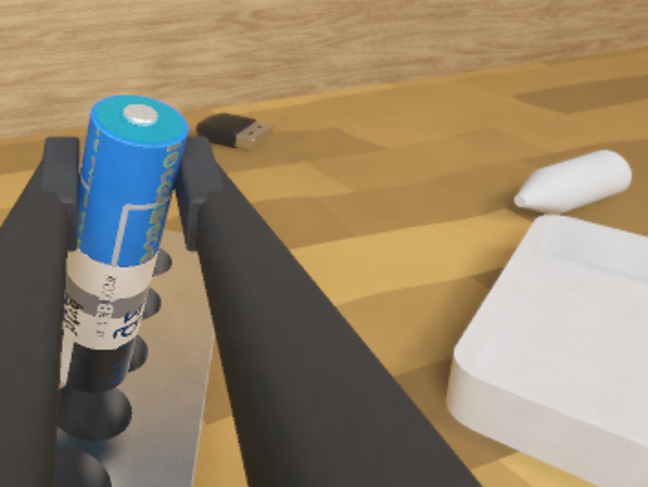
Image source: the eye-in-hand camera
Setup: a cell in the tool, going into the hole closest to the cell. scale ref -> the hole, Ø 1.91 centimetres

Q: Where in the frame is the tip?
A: (89, 360)

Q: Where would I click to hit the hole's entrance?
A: (91, 408)

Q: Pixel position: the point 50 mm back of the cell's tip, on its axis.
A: (126, 183)

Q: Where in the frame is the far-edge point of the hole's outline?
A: (94, 380)

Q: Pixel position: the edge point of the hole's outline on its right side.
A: (132, 413)

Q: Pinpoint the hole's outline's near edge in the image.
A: (88, 440)

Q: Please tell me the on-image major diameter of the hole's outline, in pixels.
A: 82 px

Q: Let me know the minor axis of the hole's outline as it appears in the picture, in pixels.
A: 61 px

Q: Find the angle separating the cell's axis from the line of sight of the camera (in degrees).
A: 42°

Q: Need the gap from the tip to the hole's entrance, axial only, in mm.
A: 12.7 mm

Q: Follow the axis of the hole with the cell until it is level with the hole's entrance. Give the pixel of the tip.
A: (84, 403)

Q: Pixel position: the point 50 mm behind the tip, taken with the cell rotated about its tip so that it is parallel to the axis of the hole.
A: (108, 163)

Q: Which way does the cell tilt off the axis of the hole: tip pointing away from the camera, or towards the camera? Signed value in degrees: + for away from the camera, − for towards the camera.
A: 8

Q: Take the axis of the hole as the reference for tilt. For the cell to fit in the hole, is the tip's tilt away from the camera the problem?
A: Yes

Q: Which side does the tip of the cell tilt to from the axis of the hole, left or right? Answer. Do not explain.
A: Left

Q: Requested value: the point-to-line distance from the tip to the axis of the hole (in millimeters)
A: 2.2 mm
